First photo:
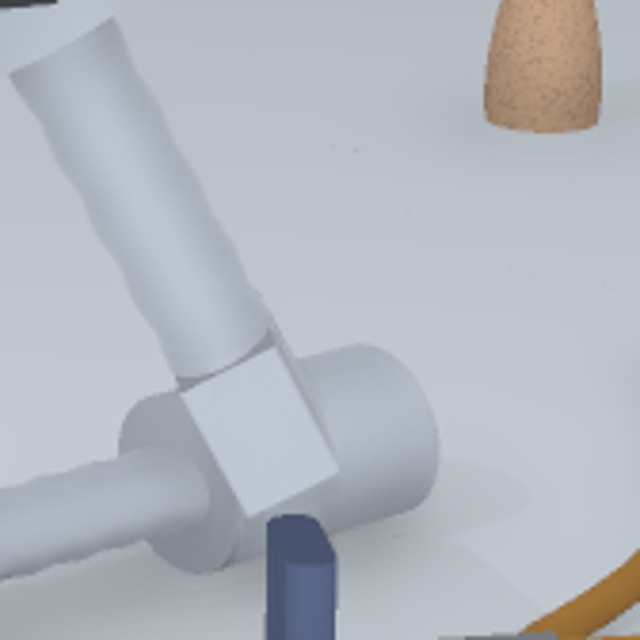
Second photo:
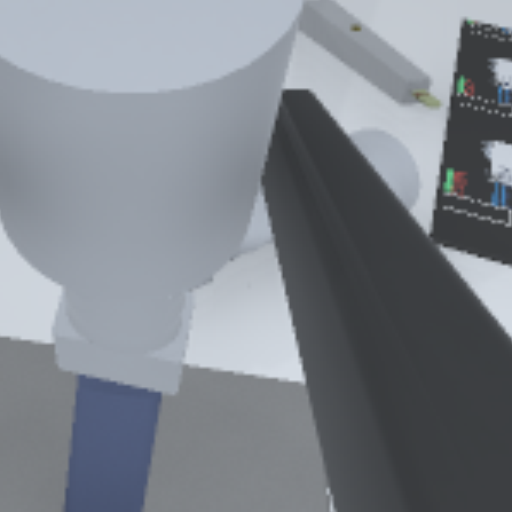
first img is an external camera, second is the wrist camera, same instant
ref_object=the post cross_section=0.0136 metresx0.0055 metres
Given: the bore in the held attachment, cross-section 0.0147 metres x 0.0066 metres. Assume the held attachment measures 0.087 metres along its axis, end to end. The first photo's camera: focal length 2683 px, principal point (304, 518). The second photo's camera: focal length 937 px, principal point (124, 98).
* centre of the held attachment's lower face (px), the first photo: (286, 462)
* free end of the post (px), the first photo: (301, 539)
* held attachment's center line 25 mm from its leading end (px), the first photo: (171, 251)
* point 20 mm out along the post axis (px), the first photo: (304, 352)
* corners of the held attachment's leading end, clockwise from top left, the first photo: (232, 452), (322, 408), (343, 473), (248, 521)
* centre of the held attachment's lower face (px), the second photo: (124, 349)
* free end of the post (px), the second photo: (120, 381)
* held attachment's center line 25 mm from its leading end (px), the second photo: (124, 283)
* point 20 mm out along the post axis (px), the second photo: (133, 284)
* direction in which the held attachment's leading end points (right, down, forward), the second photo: [0.00, 0.57, 0.82]
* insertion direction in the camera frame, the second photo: [-0.10, 0.87, 0.48]
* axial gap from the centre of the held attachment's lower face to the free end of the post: 8 mm
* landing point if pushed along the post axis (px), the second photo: (118, 389)
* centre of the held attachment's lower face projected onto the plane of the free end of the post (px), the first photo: (285, 540)

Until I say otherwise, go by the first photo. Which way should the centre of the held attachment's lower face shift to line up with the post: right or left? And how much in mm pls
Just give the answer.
2 mm right

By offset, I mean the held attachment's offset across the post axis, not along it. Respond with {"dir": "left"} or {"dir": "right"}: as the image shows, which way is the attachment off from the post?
{"dir": "left"}

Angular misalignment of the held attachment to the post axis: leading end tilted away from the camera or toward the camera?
away

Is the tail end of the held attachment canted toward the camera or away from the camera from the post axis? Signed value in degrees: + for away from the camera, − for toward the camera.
-3

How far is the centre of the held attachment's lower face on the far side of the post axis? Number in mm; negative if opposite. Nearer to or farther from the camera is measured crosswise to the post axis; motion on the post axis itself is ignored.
0

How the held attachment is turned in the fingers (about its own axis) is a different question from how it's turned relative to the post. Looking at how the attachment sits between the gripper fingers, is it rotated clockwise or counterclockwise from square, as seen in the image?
Clockwise

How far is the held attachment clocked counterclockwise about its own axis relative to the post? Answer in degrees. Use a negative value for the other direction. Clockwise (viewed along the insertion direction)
-5

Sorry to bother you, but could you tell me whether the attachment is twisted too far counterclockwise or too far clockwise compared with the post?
Clockwise

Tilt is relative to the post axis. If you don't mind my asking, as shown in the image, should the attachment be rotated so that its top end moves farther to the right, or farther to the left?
Its top end should move 27° farther to the right.

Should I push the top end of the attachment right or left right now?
Right

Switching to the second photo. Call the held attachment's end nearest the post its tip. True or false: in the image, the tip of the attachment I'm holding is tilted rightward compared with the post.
True

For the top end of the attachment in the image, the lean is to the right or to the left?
left

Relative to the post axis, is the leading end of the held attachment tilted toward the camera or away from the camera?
away

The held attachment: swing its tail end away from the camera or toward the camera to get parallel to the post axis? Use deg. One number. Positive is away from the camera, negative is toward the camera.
+27

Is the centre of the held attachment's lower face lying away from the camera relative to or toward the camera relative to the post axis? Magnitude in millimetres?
2 mm toward

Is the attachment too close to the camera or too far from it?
Too close
